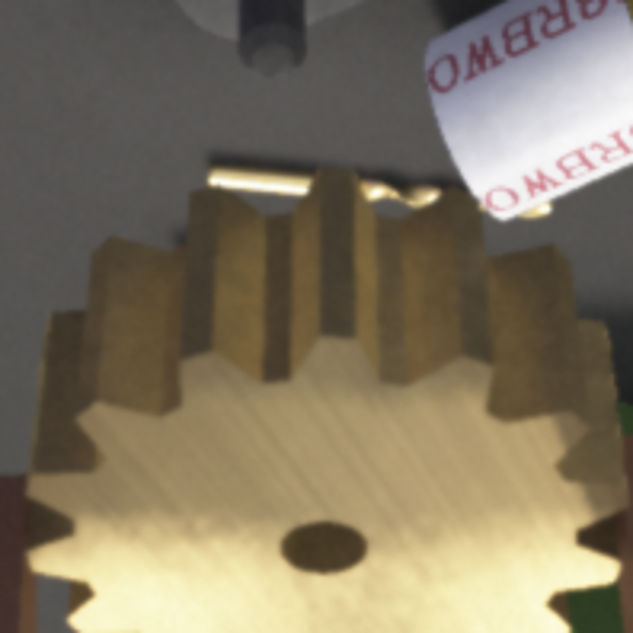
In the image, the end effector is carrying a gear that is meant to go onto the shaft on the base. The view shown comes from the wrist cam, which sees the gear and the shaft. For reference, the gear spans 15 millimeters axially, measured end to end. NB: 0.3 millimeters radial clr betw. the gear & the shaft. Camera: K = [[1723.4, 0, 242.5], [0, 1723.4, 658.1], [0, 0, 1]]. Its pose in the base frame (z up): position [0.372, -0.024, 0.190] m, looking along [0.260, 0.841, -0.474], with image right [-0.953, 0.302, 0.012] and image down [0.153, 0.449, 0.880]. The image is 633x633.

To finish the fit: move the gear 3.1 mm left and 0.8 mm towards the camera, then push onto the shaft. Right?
No. Tilt the gear's back end 4.8° away from the camera, pivoting on its leading end. Then make that move, and slide it straight on.

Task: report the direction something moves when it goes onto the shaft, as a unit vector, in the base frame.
[0.00, 0.00, -1.00]

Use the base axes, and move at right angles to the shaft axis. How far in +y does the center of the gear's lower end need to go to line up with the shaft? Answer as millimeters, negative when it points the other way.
-1.6

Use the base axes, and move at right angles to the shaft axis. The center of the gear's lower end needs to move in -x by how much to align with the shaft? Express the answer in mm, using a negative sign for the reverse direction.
-2.8

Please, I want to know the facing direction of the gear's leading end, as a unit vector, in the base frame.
[-0.01, 0.09, -1.00]
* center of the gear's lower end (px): [323, 388]
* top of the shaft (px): [273, 60]
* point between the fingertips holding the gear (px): [317, 470]
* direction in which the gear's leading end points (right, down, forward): [0.02, -0.84, 0.54]
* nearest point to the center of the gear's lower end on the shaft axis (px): [282, 383]
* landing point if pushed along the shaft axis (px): [309, 65]
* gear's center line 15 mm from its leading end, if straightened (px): [329, 553]
